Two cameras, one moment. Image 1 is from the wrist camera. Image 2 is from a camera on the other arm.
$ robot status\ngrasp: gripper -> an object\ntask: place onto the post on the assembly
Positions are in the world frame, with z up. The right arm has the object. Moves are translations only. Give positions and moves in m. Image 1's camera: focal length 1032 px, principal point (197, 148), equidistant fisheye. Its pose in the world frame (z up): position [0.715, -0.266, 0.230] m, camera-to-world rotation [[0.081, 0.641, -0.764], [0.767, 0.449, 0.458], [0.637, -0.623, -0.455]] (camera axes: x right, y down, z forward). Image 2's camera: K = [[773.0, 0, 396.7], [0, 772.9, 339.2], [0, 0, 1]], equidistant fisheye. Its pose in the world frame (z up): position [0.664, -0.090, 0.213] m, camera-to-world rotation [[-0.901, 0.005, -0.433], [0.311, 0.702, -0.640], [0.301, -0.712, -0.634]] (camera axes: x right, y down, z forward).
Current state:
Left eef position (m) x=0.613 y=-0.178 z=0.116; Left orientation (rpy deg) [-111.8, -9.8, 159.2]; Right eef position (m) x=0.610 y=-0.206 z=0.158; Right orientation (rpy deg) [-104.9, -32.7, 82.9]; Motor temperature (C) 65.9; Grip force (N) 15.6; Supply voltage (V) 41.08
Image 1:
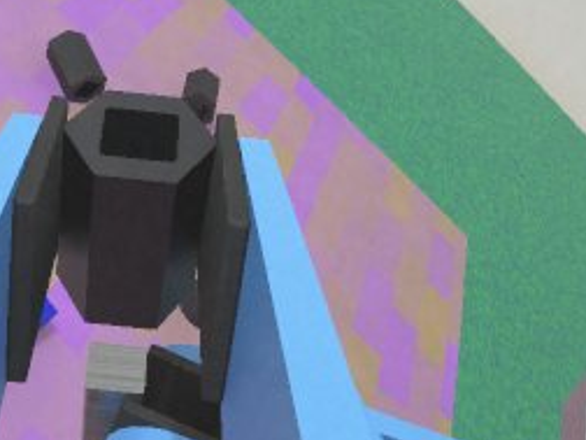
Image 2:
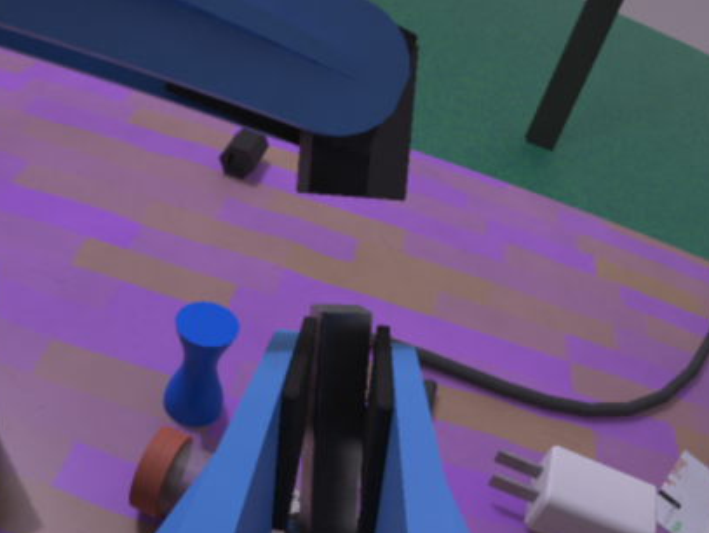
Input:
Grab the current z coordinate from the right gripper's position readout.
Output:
0.158

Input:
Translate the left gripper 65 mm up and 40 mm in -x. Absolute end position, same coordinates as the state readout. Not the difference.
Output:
x=0.573 y=-0.178 z=0.181
